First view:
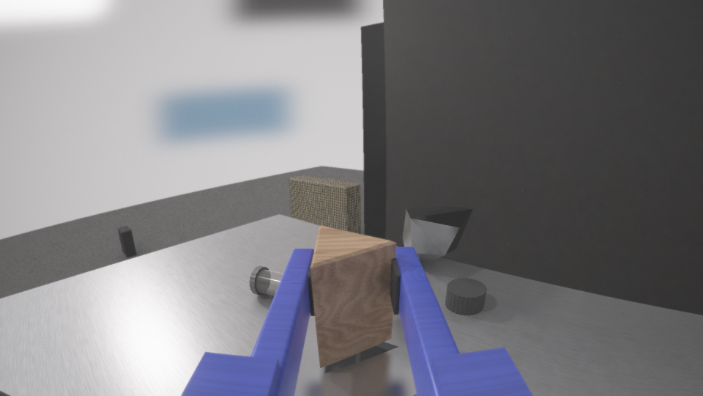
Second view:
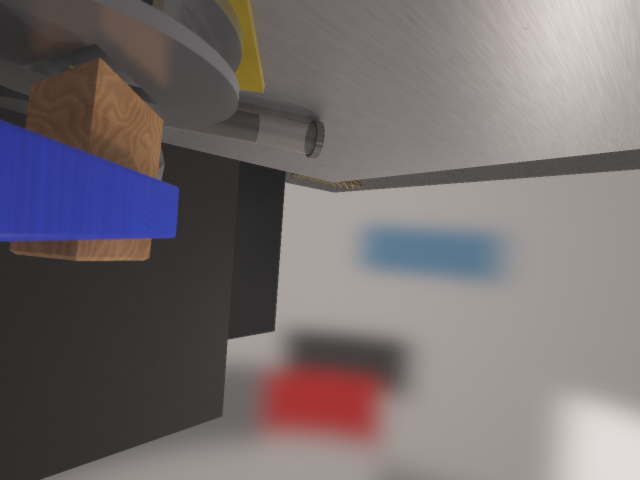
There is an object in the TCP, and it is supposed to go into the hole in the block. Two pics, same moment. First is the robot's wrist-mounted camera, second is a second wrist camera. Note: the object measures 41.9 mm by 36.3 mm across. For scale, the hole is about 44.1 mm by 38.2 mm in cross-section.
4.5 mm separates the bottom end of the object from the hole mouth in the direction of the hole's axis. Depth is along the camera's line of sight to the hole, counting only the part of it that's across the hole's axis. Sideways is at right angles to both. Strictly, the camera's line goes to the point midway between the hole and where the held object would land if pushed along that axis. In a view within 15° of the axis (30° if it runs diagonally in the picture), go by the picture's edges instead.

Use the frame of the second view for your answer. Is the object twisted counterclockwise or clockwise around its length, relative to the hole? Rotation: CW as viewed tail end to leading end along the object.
Counterclockwise
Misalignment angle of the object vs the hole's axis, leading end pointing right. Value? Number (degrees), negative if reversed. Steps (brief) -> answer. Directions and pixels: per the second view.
Leading end at [102, 88]
50 mm back along its center line: [86, 229]
If it were straight, that would be at [93, 230]
The difference has a component of 7.4 px left
At about 3.55 px/mm, that's 7.4 / 3.55 = 2.1 mm
Its tail end leans asin(2.1 / 50) = 2° that way, so its leading end points right
=> 2
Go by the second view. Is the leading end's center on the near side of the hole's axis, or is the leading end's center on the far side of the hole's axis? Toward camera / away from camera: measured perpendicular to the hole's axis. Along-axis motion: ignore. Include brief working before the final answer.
The second view: leading end at [102, 88], hole at [95, 76]
The first view: leading end at [345, 341], hole at [351, 346]
Let g be the gap along the axis, d the offset away from the second view's camera, and s the offset to the right in the second view
s ≈ 2.3 mm
In the second view it looks 3.4 mm out along the axis: 0.94 g + 0.34 d = 3.4
In the first view it looks -3.2 mm across the axis (right is positive): 0.56 d - 0.83 s = -3.2
Solving: g = 4.5 mm, d = -2.3 mm
=> Near side
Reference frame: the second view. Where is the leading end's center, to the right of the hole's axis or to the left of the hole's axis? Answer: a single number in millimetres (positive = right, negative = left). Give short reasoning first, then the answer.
Leading end at [102, 88], hole at [95, 76]
Gap along the axis ≈ 4.5 mm
Pushed straight in, it lands at [103, 75]
Its miss has a component of 8.2 px right
Scale that way ≈ 3.59 px/mm
Offset = 8.2 / 3.59 = 2.3 mm
=> 2.3
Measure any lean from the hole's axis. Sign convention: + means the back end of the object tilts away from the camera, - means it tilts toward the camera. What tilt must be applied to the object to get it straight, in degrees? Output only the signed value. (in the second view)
+4
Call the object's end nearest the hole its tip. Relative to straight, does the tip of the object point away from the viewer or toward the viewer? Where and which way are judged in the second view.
away
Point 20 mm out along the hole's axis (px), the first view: [351, 317]
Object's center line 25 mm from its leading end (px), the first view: [344, 304]
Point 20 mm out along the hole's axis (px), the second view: [91, 132]
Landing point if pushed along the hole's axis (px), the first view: [346, 347]
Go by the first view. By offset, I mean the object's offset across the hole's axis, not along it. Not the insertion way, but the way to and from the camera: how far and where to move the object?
0.6 mm farther from the camera
